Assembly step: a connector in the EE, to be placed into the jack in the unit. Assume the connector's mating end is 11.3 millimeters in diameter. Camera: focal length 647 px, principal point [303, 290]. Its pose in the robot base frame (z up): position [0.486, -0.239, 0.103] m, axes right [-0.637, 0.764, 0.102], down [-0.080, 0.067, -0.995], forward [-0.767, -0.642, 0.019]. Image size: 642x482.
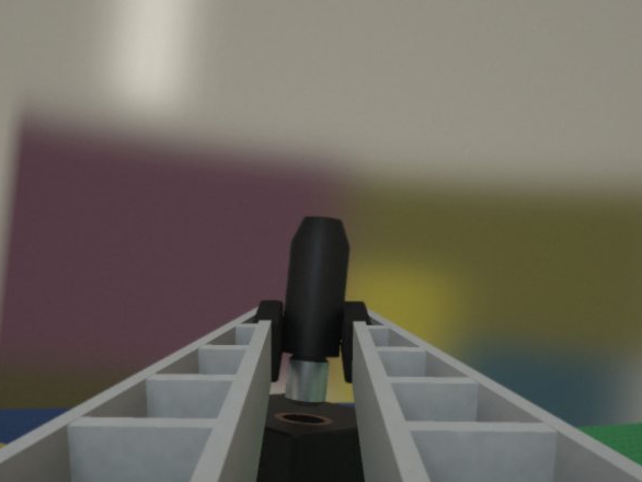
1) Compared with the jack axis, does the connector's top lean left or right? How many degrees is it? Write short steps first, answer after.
Tip at [304, 404]
50 mm back along its center line: [322, 224]
If it were straight, that would be at [323, 224]
The difference has a component of 0.6 px left
At about 3.61 px/mm, that's 0.6 / 3.61 = 0.2 mm
Its top leans asin(0.2 / 50) = 0° that way
So: 0°
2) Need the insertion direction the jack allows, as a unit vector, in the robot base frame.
[0.00, 0.00, -1.00]
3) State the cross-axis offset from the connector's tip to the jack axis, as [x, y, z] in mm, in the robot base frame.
[-0.1, 0.1, 0.0]
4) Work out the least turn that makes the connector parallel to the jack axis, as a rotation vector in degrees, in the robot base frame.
[0, 0, 0]
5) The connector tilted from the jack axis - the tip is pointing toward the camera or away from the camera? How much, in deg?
0°
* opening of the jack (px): [303, 418]
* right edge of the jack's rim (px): [325, 421]
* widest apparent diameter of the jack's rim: 43 px
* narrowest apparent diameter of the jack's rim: 8 px
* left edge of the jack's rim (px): [282, 416]
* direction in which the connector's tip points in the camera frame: [-0.10, 0.99, -0.01]
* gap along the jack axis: 4.0 mm
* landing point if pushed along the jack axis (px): [303, 418]
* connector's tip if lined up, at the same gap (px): [305, 404]
